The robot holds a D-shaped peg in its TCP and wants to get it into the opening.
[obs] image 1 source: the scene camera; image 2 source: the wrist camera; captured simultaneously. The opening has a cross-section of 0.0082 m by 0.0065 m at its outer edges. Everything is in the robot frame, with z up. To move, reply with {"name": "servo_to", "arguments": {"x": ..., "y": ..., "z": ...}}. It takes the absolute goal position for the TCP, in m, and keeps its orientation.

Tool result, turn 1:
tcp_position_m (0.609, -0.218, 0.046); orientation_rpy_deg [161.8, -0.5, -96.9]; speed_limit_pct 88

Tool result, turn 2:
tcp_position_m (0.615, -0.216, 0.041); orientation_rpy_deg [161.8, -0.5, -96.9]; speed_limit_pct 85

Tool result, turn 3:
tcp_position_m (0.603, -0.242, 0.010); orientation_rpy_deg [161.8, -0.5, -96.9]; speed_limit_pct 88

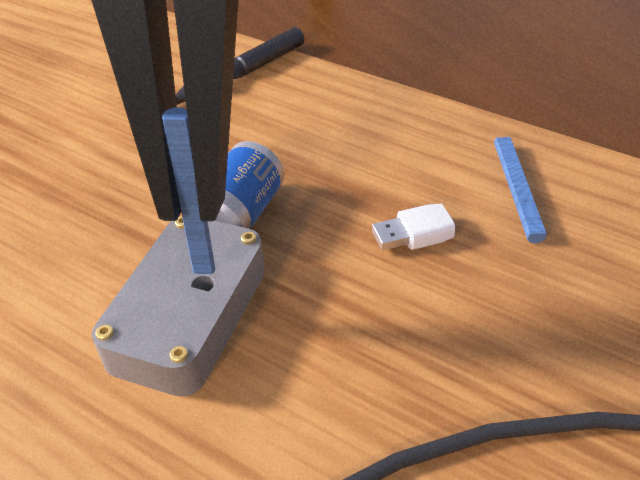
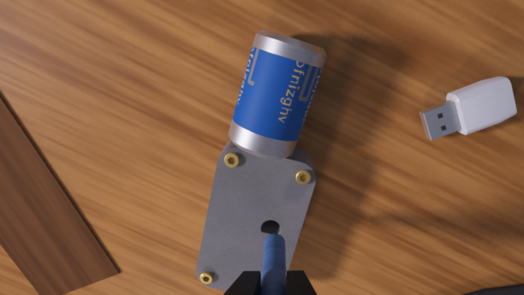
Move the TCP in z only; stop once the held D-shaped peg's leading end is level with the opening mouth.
{"name": "servo_to", "arguments": {"x": 0.603, "y": -0.242, "z": 0.002}}
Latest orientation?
[161.8, -0.5, -96.9]
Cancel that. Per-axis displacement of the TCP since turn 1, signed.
(-0.006, -0.024, -0.036)
